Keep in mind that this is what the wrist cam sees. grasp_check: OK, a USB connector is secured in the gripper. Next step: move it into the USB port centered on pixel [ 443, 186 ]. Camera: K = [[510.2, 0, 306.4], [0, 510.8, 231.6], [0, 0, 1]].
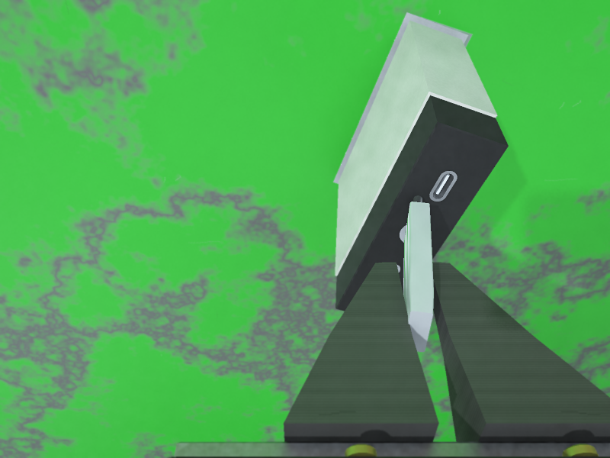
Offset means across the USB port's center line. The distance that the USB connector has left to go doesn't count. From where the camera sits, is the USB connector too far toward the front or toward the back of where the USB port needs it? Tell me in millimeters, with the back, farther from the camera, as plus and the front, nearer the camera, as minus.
+3.9 mm

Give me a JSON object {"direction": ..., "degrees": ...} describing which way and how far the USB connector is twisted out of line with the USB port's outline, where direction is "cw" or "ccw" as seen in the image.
{"direction": "ccw", "degrees": 18}

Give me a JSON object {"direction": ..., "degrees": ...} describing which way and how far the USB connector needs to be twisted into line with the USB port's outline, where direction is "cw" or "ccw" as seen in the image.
{"direction": "cw", "degrees": 18}

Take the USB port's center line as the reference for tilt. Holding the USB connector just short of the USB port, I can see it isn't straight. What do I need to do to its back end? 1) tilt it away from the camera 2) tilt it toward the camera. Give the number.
1

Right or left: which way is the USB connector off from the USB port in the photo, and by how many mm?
Left, 8.2 mm

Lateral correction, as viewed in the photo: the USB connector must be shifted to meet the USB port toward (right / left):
Right

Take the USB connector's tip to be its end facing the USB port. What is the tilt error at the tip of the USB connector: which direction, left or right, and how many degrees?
Right, 4°

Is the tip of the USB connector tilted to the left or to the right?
The tip is tilted to the right.

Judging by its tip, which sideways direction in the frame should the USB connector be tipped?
Left
